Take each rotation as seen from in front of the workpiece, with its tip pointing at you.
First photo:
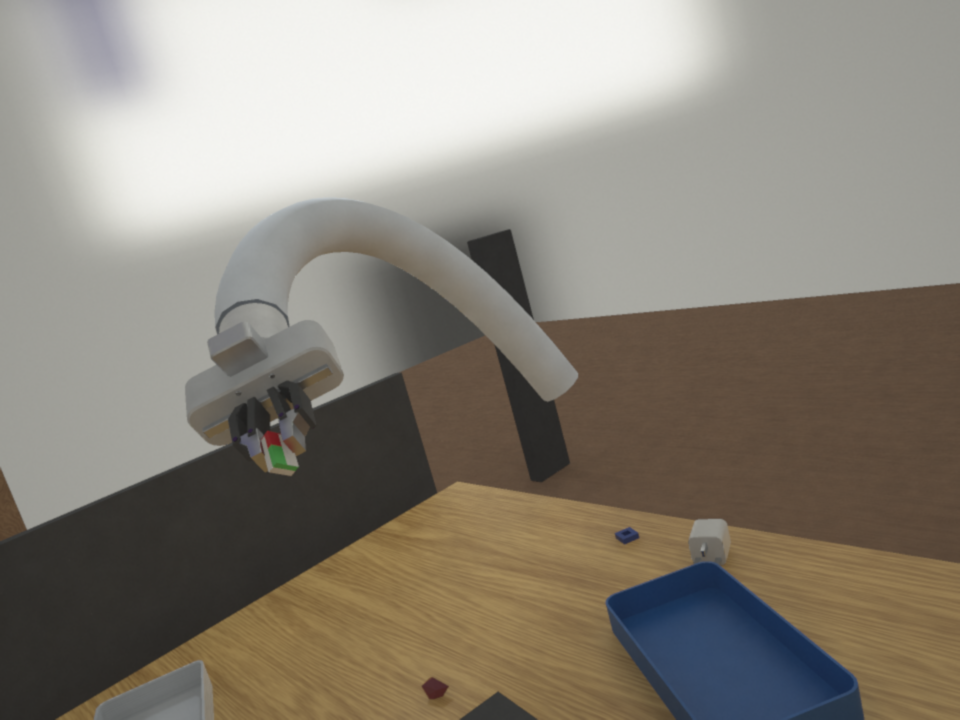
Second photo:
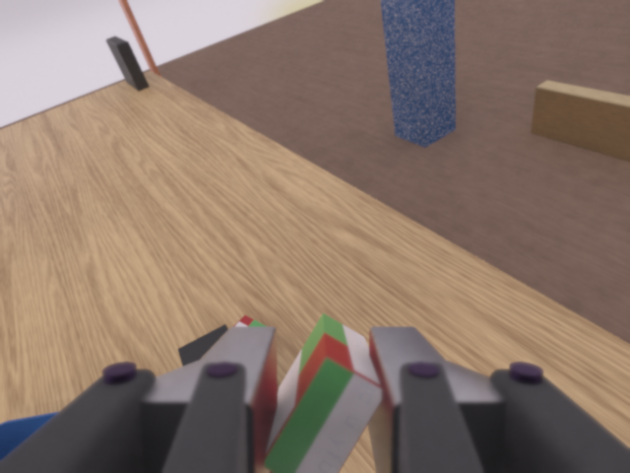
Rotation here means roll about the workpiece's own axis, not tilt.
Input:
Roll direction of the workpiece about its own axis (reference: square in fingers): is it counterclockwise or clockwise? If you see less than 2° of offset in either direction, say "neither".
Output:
counterclockwise
